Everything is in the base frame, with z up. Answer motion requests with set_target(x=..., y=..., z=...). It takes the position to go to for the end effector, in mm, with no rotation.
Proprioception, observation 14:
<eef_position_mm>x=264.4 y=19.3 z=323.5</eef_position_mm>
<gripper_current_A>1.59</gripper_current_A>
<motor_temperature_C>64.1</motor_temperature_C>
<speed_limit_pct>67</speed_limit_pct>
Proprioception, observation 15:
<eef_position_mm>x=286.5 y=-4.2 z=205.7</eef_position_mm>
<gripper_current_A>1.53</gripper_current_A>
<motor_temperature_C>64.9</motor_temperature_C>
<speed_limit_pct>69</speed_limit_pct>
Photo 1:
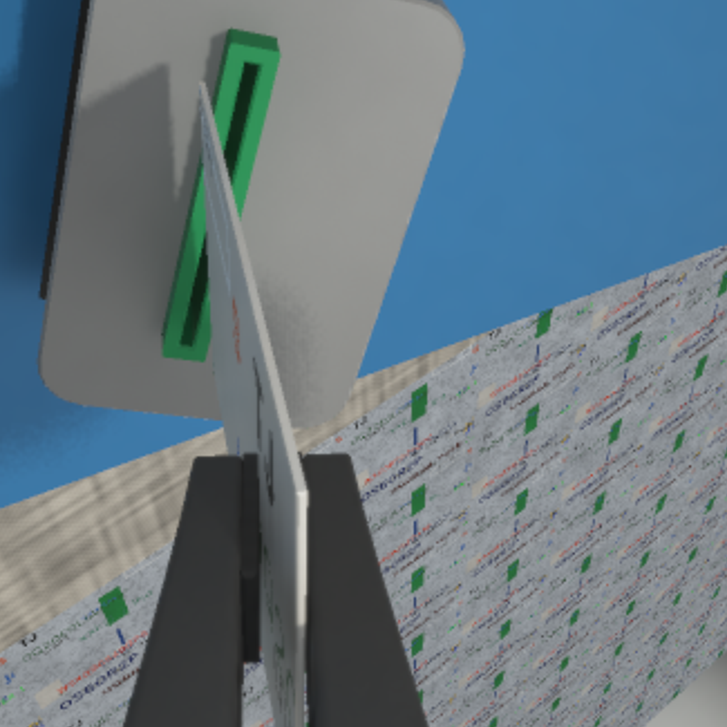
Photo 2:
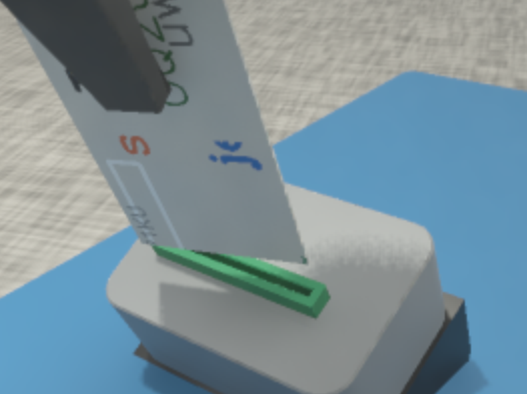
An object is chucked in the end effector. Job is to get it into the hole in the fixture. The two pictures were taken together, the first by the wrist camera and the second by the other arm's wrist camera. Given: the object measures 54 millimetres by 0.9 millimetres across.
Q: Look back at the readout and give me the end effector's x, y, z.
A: x=286.5 y=-4.2 z=205.7

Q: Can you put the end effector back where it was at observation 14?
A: set_target(x=264.4, y=19.3, z=323.5)

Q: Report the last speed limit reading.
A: 69%
